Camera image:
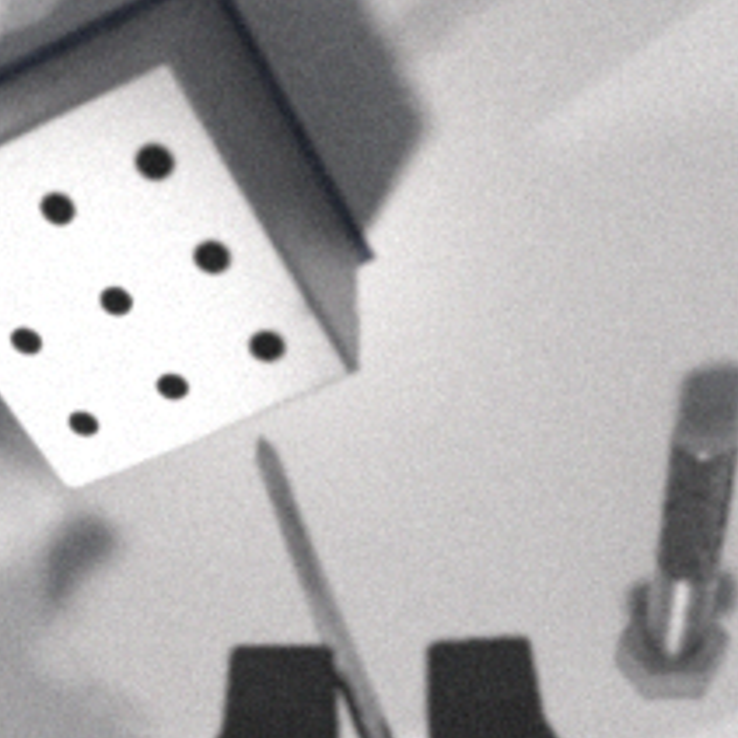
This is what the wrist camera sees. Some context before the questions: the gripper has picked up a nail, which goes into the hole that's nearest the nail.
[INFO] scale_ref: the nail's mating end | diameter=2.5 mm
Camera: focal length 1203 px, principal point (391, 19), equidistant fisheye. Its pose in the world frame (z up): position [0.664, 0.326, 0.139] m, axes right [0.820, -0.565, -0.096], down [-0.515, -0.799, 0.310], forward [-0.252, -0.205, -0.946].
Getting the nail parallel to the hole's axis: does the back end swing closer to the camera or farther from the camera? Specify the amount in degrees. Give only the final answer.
Farther, 2°
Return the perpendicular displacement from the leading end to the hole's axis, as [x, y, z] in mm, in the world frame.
[2.5, 3.2, -0.3]
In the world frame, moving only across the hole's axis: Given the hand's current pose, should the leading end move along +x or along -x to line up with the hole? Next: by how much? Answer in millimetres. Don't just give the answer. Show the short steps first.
Move right ≈ -0.3 mm, along [0.73, -0.68, -0.12]
Move farther from the camera ≈ -4.0 mm, along [-0.67, -0.74, 0.08]
x: -0.3 × 0.73 + -4.0 × -0.67 = 2.5 mm
So: +x, 2.5 mm
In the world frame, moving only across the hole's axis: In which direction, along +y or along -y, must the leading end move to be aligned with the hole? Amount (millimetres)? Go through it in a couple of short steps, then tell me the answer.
Move right ≈ -0.3 mm, along [0.73, -0.68, -0.12]
Move farther from the camera ≈ -4.0 mm, along [-0.67, -0.74, 0.08]
y: -0.3 × -0.68 + -4.0 × -0.74 = 3.2 mm
So: +y, 3.2 mm
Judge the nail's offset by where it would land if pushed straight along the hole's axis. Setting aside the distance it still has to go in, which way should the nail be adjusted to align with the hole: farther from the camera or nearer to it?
Nearer
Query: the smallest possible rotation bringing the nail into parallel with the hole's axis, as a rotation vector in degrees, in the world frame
[-8, -12, 1]
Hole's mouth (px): (266, 346)
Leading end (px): (259, 436)
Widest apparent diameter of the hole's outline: 41 px
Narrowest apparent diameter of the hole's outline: 35 px
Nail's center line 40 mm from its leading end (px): (367, 717)
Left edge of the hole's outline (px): (246, 343)
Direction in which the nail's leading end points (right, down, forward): [-0.29, -0.24, 0.93]
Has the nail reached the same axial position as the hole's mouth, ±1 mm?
No
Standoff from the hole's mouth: 11.4 mm
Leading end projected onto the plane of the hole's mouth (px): (266, 377)
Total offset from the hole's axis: 4.0 mm
